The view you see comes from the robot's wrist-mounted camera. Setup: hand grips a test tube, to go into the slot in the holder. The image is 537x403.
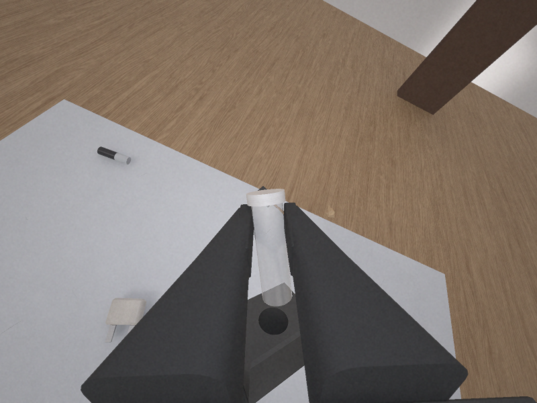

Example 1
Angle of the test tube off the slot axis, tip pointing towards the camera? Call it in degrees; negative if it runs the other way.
15

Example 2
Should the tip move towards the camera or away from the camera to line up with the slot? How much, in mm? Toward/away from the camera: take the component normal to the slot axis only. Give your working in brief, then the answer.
Tip at (277,298), slot at (273,320)
Gap along the axis ≈ 21.9 mm
Pushed straight in, it lands at (274,322)
Its miss has a component of 2.0 px towards the camera
Scale that way ≈ 1.43 px/mm
Offset = 2.0 / 1.43 = 1.4 mm
Answer: 1.4 mm away

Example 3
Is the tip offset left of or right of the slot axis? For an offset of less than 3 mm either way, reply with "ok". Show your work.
Tip at (277,298), slot at (273,320)
Gap along the axis ≈ 21.9 mm
Pushed straight in, it lands at (274,322)
Its miss has a component of 1.5 px right
Scale that way ≈ 1.57 px/mm
Offset = 1.5 / 1.57 = 1.0 mm
Answer: ok

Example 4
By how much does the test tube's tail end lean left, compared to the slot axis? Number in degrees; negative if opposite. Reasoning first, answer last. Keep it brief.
Tip at (277,298)
50 mm back along its center line: (268,216)
If it were straight, that would be at (286,226)
The difference has a component of 19.9 px left
At about 1.9 px/mm, that's 19.9 / 1.9 = 10.5 mm
Its tail end leans asin(10.5 / 50) = 12° that way, so its tip points right
Answer: 12
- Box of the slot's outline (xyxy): [258, 307, 288, 334]
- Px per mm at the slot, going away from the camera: 1.4
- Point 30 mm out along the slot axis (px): (277,285)
